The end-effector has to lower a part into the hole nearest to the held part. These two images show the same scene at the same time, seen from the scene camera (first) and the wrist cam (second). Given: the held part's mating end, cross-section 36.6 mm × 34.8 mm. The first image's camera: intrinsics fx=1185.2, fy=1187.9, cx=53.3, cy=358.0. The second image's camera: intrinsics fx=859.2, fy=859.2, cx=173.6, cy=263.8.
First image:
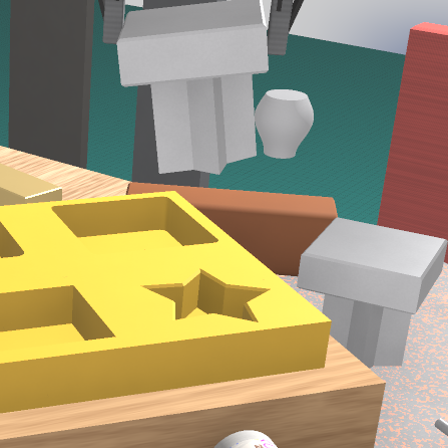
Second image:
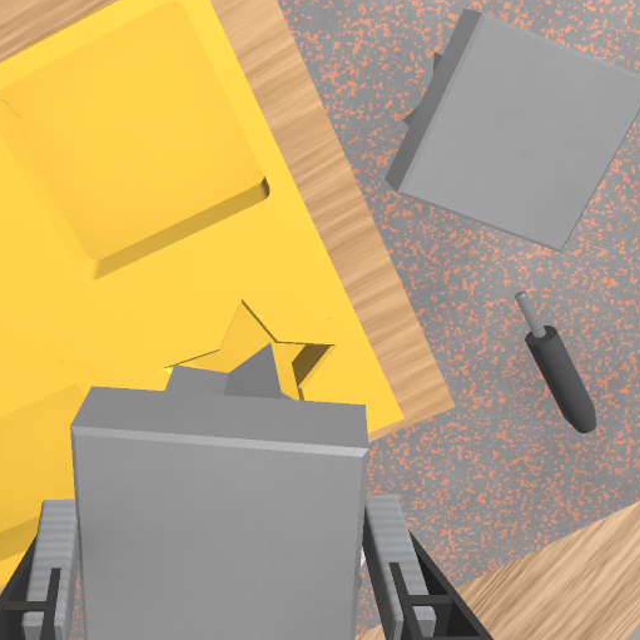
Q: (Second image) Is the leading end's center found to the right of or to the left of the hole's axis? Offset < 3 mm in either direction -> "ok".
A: Left

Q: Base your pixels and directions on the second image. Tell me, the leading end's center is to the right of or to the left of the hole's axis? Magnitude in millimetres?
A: Left, 3.7 mm

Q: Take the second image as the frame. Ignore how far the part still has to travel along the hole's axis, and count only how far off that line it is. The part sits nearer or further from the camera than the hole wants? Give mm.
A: Nearer, 17.8 mm.

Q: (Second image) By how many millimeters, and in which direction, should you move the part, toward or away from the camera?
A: 17.8 mm away from the camera

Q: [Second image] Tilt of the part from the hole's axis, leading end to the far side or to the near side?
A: Far side

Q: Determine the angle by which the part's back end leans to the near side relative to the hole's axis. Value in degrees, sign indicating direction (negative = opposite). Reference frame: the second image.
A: +2

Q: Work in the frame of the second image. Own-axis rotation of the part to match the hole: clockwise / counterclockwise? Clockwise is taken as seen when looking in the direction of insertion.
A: Counterclockwise

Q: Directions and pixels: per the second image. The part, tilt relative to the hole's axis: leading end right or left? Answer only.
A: Right

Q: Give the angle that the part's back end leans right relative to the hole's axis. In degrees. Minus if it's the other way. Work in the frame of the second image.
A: -9

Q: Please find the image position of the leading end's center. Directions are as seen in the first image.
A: [203, 160]

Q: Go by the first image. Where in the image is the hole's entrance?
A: [208, 296]

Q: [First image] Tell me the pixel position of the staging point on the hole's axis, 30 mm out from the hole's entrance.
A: [216, 220]

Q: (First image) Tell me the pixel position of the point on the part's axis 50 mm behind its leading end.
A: [192, 21]

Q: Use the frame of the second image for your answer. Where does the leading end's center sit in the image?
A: [242, 413]

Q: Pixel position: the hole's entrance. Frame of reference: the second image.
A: [252, 381]

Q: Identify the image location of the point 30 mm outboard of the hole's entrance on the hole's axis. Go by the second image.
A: [262, 439]

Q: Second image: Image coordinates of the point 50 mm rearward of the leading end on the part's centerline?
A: [215, 558]

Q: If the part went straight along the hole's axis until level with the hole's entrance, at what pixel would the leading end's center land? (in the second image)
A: [230, 327]

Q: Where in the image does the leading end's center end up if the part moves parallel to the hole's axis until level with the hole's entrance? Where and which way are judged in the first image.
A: [192, 276]

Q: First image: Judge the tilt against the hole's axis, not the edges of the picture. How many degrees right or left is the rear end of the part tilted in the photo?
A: 9° left.
